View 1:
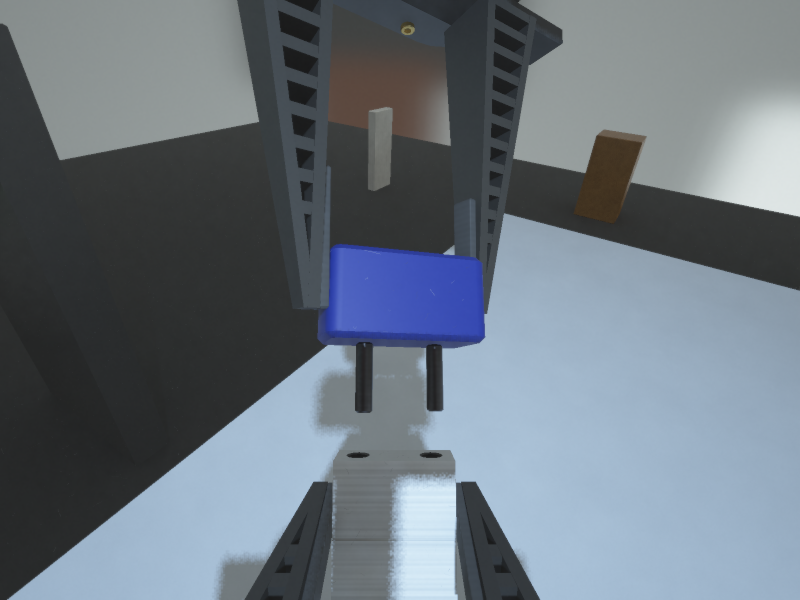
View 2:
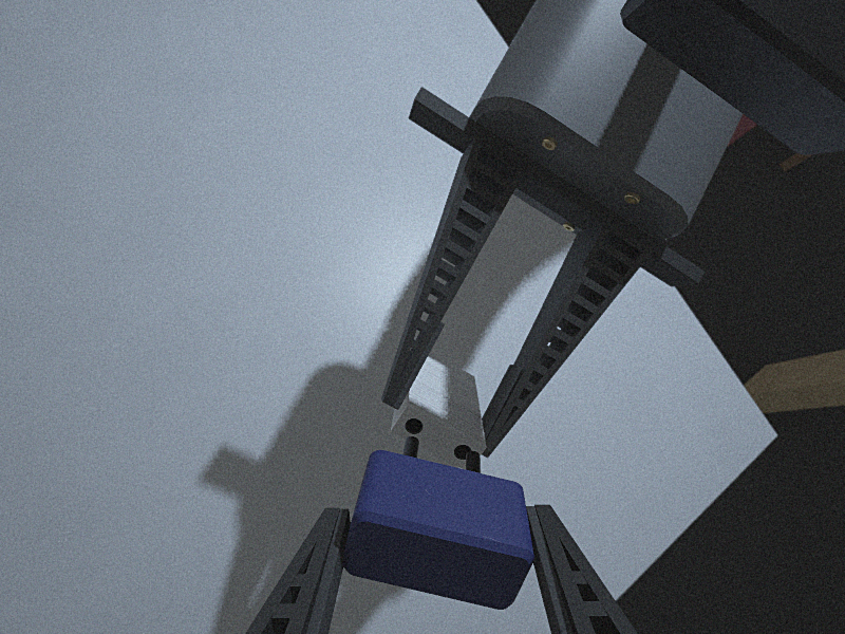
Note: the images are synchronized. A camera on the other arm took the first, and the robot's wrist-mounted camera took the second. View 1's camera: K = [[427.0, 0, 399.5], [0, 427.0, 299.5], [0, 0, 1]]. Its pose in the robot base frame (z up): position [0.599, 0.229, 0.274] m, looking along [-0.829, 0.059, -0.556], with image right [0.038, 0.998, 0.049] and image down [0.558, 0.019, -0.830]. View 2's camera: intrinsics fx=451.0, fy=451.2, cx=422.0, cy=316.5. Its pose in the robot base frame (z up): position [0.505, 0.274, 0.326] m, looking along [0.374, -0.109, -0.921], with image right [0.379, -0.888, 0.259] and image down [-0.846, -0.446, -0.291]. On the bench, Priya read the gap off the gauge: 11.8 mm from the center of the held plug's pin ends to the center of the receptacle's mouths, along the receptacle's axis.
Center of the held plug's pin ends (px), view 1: (400, 411)
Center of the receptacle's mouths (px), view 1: (394, 455)
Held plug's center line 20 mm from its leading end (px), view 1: (400, 333)
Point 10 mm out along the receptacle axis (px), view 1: (394, 415)
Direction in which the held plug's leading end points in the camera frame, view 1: [0.00, 0.98, -0.20]
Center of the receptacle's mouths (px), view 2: (438, 439)
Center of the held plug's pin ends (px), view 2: (442, 448)
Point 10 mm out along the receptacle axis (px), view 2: (438, 458)
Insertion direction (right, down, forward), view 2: [0.03, -0.33, 0.94]
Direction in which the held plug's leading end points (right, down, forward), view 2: [0.08, -0.40, 0.91]
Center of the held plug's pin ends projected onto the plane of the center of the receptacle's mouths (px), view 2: (442, 426)
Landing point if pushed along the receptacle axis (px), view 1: (400, 460)
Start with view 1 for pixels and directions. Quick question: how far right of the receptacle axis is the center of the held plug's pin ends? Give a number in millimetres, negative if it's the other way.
1.5
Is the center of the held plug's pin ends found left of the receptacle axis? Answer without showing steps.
No
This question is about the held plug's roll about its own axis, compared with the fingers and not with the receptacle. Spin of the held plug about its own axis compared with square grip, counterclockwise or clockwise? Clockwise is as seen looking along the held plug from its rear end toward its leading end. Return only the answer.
Clockwise
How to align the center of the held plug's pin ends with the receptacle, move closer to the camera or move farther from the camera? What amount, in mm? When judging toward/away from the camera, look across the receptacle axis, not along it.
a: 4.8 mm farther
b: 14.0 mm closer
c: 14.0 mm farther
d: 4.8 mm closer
a
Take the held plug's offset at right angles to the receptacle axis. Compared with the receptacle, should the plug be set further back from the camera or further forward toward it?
Further back
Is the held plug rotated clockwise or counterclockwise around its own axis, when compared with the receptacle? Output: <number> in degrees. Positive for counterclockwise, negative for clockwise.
17.4
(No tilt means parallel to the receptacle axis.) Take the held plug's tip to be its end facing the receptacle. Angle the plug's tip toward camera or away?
away
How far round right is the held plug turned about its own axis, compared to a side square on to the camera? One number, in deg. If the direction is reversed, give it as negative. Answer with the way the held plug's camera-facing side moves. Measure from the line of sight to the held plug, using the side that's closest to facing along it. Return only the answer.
17.5
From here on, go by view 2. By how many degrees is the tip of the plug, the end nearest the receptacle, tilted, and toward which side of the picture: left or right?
2.9° to the right
